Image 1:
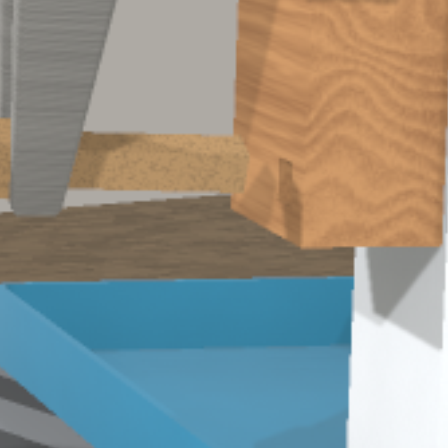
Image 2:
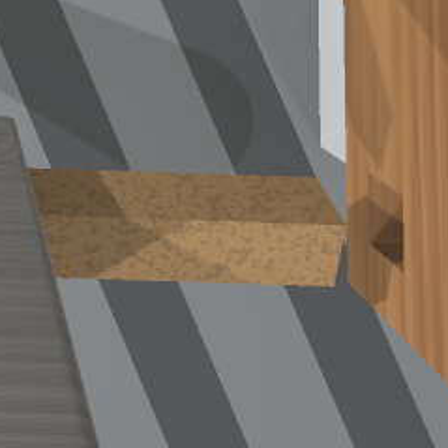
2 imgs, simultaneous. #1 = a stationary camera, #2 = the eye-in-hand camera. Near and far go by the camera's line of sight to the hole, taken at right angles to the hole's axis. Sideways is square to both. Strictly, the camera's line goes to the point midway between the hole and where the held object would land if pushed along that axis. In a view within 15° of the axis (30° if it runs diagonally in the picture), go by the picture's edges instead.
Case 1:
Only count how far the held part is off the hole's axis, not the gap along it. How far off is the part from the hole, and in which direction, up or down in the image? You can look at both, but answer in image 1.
4 mm up

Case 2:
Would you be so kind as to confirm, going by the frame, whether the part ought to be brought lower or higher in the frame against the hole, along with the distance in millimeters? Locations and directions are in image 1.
Lower, 4 mm

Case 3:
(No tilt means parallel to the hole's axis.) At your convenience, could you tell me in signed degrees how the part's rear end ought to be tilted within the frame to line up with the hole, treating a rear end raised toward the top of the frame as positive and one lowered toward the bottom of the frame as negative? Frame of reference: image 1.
-2°

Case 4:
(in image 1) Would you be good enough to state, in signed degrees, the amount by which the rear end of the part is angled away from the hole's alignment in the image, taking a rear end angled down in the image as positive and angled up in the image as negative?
-2°

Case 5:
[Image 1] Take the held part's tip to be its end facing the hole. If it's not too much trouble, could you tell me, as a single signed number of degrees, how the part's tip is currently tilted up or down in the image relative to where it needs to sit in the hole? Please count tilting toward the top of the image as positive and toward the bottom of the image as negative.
-2°
